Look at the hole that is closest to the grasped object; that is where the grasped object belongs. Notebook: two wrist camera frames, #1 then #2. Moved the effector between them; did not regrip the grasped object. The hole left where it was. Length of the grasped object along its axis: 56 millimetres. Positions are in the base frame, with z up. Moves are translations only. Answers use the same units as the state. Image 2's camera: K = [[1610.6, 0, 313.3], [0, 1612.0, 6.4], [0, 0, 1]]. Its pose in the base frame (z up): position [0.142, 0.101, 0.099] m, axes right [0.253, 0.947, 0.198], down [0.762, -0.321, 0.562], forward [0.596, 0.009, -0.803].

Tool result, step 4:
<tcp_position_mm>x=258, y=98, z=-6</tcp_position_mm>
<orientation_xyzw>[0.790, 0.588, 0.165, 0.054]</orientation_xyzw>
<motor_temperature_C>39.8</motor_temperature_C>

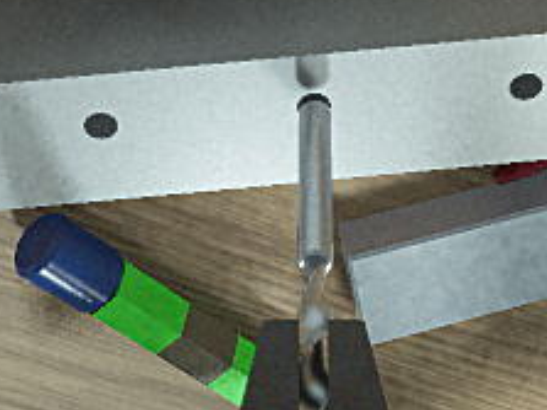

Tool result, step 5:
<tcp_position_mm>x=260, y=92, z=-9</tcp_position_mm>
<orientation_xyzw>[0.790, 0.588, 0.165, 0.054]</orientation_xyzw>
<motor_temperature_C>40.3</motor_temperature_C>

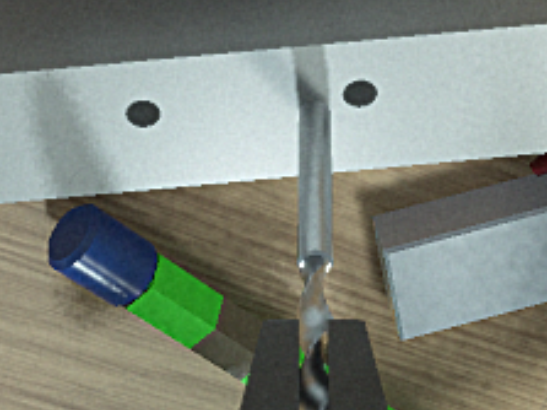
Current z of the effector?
-9
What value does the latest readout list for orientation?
[0.790, 0.588, 0.165, 0.054]
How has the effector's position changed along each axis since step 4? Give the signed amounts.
x=2, y=-6, z=-3
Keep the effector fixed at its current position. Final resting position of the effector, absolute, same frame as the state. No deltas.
x=260, y=92, z=-9
